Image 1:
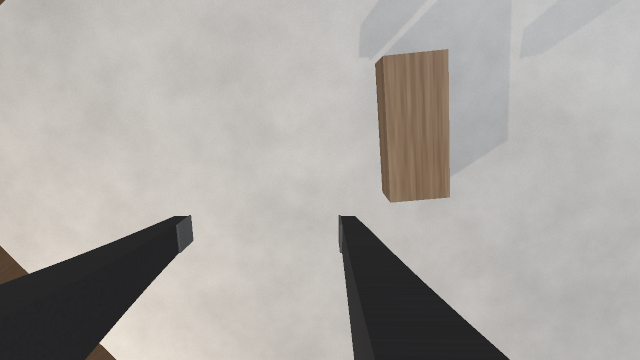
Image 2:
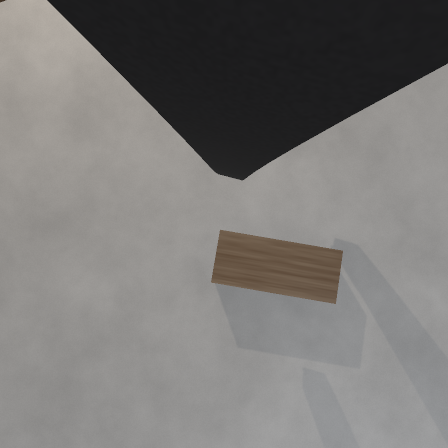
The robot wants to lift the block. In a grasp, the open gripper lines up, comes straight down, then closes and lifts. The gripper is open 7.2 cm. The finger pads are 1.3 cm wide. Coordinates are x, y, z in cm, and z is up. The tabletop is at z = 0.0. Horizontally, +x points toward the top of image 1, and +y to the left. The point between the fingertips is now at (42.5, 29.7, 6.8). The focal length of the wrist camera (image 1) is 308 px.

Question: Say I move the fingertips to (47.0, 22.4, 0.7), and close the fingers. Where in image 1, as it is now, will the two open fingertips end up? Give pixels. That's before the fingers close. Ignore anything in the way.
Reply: (337, 130) and (447, 129)

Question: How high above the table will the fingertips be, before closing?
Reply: 0.7 cm

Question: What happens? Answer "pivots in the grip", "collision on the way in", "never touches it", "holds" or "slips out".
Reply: holds

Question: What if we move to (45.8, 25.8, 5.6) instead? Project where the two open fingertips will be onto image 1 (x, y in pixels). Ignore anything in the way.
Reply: (273, 158) and (415, 158)

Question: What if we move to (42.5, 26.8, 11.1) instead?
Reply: (224, 271) and (427, 271)
